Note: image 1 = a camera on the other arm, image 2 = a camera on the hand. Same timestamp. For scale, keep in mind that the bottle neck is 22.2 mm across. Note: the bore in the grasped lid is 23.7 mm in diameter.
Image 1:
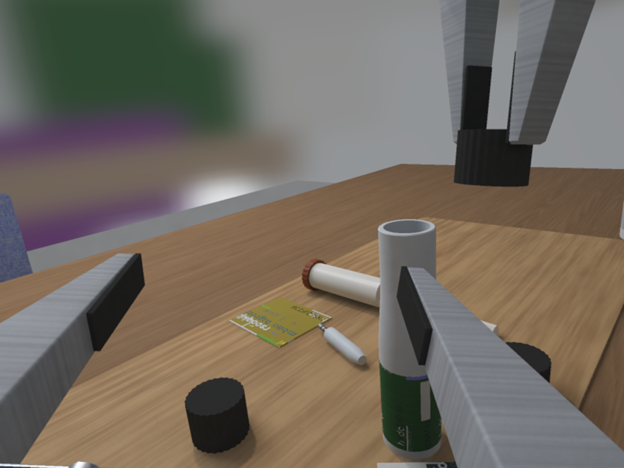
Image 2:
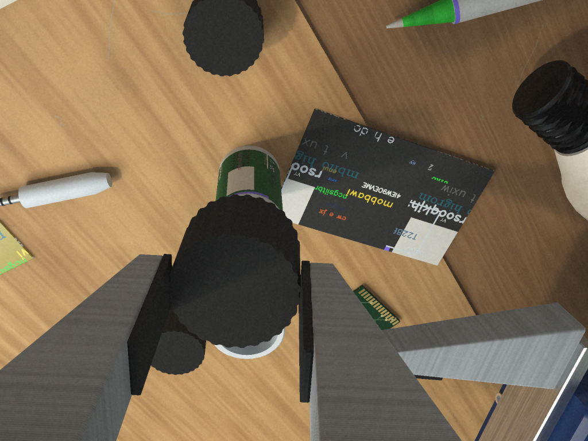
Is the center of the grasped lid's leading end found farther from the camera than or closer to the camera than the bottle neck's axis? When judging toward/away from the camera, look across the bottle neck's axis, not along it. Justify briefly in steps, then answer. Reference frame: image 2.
Image 2: leading end at (242, 247), bottle neck at (247, 332)
Image 1: leading end at (489, 183), bottle neck at (406, 226)
Let g be the gap along the axis, d the offset away from image 2's camera, and s the offset to the right in image 2
s ≈ -1.8 mm
In image 2 it looks -20.1 mm out along the axis: 0.67 g + 0.74 d + 0.01 s = -20.1
In image 1 it looks 16.5 mm out along the axis: 0.96 g - 0.12 d - 0.25 s = 16.5
Solving: g = 12.0 mm, d = -38.0 mm
Answer: Closer
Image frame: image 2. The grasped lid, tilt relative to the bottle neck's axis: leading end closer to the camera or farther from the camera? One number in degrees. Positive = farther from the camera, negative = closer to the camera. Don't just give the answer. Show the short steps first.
If it were straight, the grasped lid would be seen about 34° from end-on
It's seen about 28° from end-on
Its rear end leans 34 - 28 = 6° closer to the camera, so its leading end points farther from the camera
Answer: +6
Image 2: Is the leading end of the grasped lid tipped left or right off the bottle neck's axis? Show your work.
Leading end at (242, 247)
20 mm back along its center line: (234, 290)
If it were straight, that would be at (240, 300)
The difference has a component of 5.9 px left
At about 4.7 px/mm, that's 5.9 / 4.7 = 1.3 mm
Its rear end leans asin(1.3 / 20) = 4° that way, so its leading end points right
Answer: Right
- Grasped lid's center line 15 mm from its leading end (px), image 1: (493, 145)
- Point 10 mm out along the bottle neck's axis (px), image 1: (405, 201)
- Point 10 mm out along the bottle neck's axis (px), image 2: (246, 356)
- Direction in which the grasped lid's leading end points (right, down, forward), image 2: [0.00, -0.42, 0.91]
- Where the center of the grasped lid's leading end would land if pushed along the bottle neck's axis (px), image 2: (242, 221)
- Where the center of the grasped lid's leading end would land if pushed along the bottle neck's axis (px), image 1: (489, 212)
